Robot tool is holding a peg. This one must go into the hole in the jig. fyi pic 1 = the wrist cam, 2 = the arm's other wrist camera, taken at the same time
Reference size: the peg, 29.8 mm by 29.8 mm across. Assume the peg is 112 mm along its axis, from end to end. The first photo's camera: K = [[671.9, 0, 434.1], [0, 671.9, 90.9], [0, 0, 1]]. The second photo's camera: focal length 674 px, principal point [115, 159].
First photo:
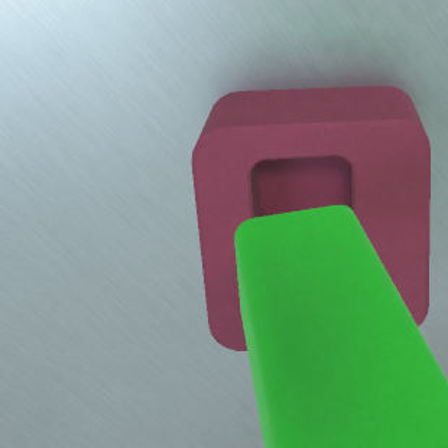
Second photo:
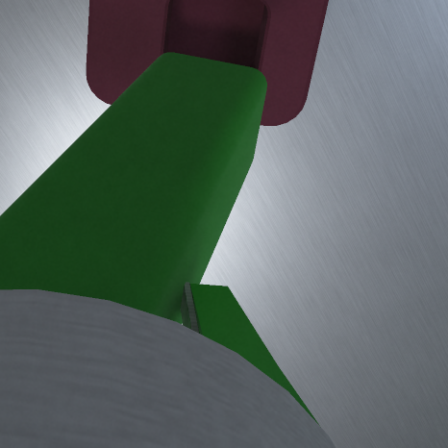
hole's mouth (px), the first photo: [303, 204]
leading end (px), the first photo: [298, 264]
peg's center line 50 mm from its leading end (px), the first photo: [346, 403]
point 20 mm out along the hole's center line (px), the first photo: [301, 236]
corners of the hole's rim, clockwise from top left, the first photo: [249, 162], [351, 156], [353, 244], [256, 251]
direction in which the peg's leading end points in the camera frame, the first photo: [-0.36, -0.29, 0.89]
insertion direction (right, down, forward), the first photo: [-0.16, -0.30, 0.94]
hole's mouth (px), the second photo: [213, 43]
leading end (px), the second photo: [204, 112]
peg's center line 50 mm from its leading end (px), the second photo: [143, 204]
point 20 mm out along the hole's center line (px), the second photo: [210, 64]
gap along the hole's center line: 43 mm
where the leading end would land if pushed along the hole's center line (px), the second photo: [210, 59]
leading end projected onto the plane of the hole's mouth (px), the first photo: [302, 189]

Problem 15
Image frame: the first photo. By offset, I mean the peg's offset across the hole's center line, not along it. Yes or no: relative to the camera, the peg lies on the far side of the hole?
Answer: No

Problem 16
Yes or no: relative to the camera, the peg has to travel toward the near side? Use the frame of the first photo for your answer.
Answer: No

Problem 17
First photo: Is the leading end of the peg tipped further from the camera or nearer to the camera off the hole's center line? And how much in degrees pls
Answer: further, 1 degree

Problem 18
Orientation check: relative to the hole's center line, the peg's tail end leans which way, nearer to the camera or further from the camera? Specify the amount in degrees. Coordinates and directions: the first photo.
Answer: nearer, 1 degree

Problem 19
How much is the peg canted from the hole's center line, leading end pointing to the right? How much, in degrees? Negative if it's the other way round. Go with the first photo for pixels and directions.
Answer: -11

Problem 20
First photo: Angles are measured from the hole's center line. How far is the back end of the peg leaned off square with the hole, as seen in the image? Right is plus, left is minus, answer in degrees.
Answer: 11°

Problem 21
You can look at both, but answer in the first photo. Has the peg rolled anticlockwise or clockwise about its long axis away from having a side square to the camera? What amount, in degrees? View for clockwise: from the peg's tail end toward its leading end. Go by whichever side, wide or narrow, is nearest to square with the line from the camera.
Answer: clockwise, 13 degrees

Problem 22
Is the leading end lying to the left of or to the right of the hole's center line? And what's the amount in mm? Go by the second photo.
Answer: 0 mm
